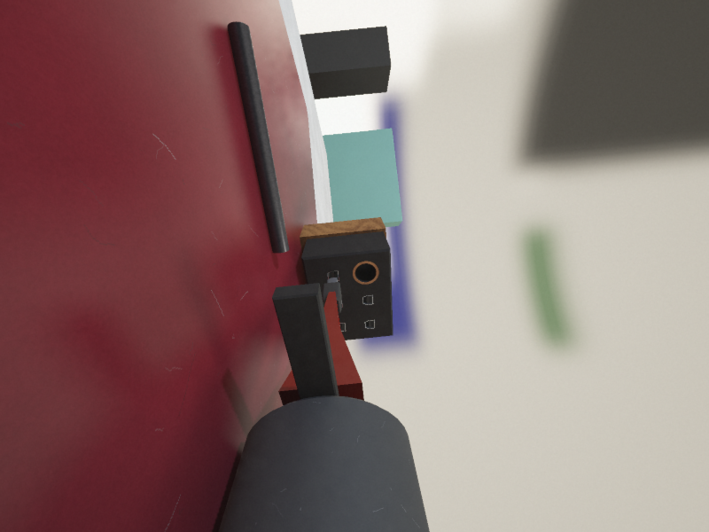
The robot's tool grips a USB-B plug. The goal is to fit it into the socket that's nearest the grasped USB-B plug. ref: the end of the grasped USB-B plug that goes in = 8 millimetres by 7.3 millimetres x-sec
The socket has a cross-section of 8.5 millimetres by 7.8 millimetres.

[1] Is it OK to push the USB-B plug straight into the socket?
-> Yes. It's lined up and straight, so push it straight in.
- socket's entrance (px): [333, 276]
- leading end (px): [332, 282]
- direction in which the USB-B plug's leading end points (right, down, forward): [-0.05, -0.45, 0.89]
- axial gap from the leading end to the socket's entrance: 9.2 mm
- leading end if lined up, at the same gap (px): [332, 282]
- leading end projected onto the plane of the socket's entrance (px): [333, 276]
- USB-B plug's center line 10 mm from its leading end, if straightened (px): [332, 289]
